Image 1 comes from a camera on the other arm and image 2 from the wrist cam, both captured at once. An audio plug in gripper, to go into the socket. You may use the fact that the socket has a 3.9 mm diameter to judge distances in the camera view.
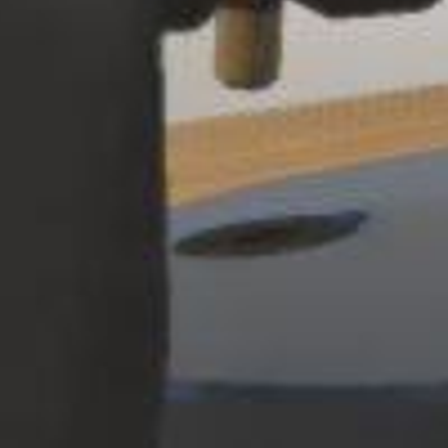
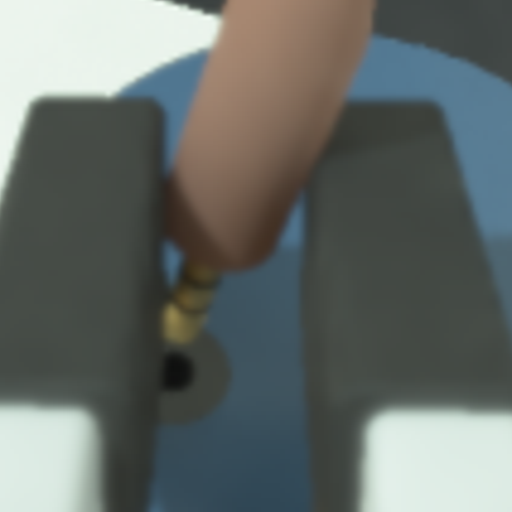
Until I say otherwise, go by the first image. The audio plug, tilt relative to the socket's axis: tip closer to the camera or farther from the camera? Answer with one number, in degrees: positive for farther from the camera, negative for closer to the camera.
4
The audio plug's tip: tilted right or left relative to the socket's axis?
left
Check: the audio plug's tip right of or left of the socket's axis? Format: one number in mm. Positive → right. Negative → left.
-0.1
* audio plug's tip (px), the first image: [245, 85]
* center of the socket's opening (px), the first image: [265, 236]
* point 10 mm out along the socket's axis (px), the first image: [242, 47]
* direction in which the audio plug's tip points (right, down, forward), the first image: [-0.06, 0.97, 0.25]
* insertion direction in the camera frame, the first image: [0.11, 0.98, 0.19]
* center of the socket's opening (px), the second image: [172, 371]
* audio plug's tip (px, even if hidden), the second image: [178, 327]
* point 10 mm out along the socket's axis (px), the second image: [179, 314]
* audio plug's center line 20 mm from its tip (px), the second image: [240, 169]
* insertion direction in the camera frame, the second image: [-0.09, 0.52, 0.85]
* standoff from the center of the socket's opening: 8.0 mm
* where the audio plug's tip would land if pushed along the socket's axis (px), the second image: [172, 372]
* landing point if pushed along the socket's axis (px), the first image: [264, 237]
